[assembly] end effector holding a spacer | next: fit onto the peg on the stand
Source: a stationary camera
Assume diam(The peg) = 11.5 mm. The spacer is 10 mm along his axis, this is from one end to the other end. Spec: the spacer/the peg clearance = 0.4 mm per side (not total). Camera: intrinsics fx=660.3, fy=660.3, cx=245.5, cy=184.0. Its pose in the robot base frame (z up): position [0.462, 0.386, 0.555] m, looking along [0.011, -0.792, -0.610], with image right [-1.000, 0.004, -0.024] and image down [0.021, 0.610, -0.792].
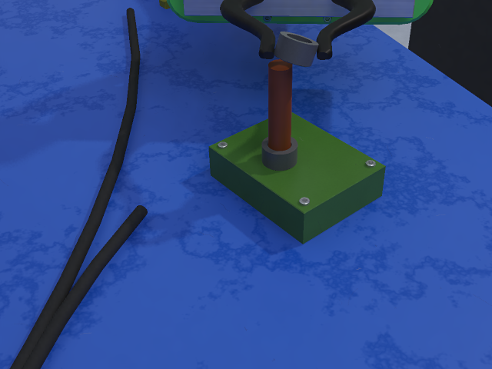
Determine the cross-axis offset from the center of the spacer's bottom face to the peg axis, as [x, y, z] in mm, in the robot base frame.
[5.3, -4.1, 0.0]

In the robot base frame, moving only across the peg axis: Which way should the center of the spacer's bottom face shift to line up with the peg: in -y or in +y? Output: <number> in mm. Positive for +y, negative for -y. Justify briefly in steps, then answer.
Move right ≈ -5.6 mm, along [-1.00, 0.06, 0.00]
Move away from the camera ≈ 3.8 mm, along [-0.06, -1.00, 0.00]
y: -5.6 × 0.06 + 3.8 × -1.0 = -4.1 mm
Final answer: -4.1

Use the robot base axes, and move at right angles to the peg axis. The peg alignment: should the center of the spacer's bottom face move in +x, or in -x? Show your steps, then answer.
Move right ≈ -5.6 mm, along [-1.00, 0.06, 0.00]
Move away from the camera ≈ 3.8 mm, along [-0.06, -1.00, 0.00]
x: -5.6 × -1.0 + 3.8 × -0.06 = 5.4 mm
Final answer: +x

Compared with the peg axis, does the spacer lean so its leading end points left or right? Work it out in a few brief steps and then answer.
Leading end at (292, 59)
10 mm back along its center line: (299, 38)
If it were straight, that would be at (292, 39)
The difference has a component of 6.4 px right
At about 2.22 px/mm, that's 6.4 / 2.22 = 2.9 mm
Its top leans asin(2.9 / 10) = 17° that way, so its leading end points left
Final answer: left

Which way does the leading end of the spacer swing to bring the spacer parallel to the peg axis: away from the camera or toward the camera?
away

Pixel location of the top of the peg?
(280, 64)

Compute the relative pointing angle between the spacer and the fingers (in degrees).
78 degrees

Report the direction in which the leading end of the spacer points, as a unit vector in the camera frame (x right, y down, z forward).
[-0.28, 0.88, 0.38]

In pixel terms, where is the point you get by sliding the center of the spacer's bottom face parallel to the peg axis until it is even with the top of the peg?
(292, 68)
